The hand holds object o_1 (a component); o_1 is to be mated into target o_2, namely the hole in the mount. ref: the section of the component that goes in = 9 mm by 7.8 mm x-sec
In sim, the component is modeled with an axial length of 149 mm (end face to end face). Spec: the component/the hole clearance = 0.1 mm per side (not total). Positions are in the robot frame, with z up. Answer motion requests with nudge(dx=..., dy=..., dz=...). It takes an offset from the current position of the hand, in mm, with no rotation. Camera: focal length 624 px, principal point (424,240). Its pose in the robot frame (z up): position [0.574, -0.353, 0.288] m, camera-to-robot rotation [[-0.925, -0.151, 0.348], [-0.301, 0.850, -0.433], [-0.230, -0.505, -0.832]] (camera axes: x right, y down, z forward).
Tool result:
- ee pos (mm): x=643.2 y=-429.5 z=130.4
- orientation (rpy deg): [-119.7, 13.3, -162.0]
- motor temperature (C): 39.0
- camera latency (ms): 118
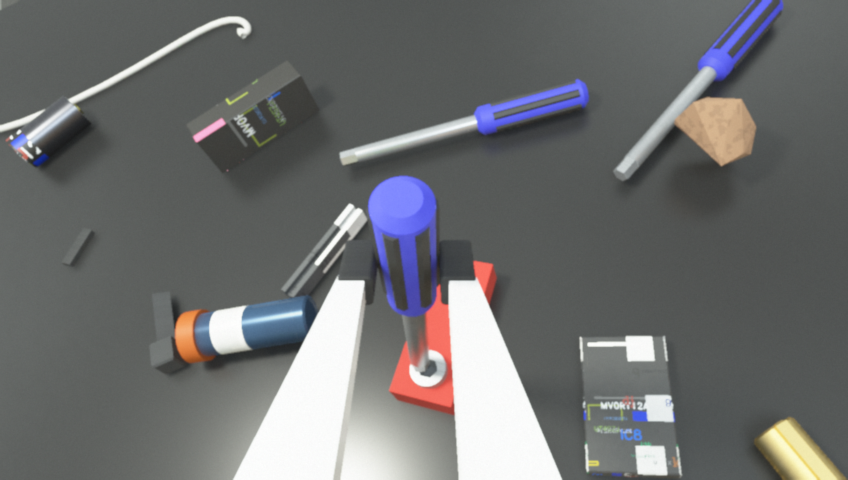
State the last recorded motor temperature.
39.0 C
